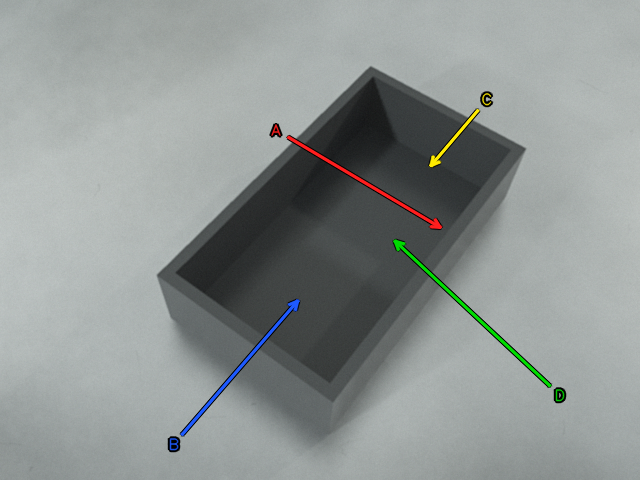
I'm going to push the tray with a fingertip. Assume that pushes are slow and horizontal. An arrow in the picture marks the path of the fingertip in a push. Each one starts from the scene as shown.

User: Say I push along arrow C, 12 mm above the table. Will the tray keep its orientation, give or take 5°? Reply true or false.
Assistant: true

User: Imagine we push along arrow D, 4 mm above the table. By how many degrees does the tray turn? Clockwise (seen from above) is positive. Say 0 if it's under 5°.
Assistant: -21
